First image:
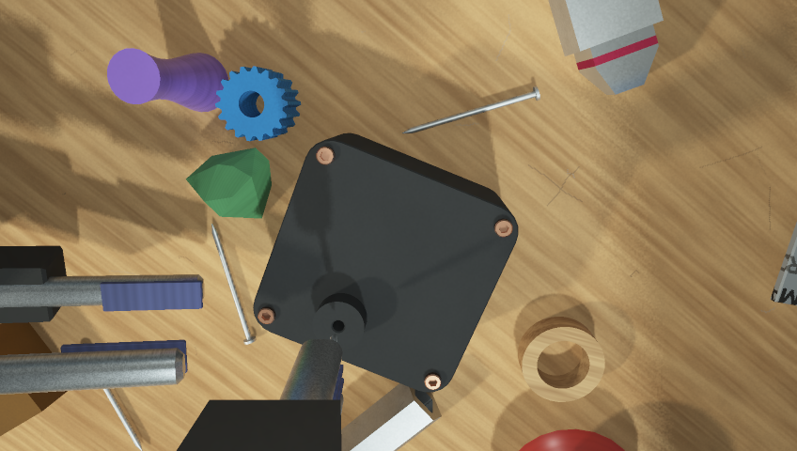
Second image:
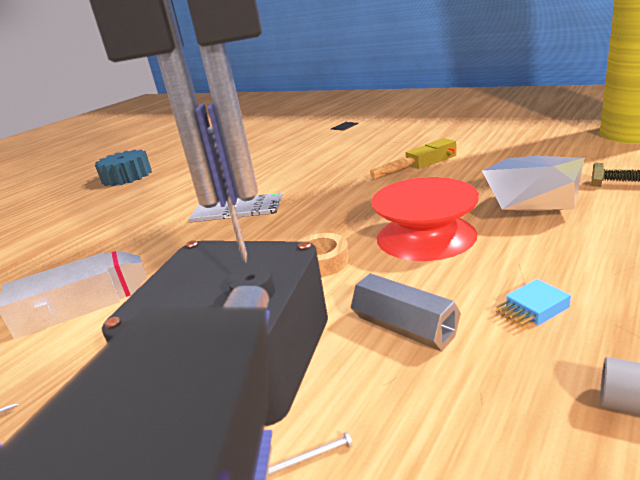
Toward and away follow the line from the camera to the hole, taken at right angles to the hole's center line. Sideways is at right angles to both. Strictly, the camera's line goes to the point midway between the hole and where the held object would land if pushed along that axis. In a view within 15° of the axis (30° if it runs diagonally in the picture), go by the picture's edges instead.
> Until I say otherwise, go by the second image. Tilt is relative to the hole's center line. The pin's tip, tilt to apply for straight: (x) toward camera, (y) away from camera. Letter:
y
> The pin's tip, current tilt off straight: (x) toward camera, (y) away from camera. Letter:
x
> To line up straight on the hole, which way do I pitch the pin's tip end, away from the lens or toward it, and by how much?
Away from the lens, 3°
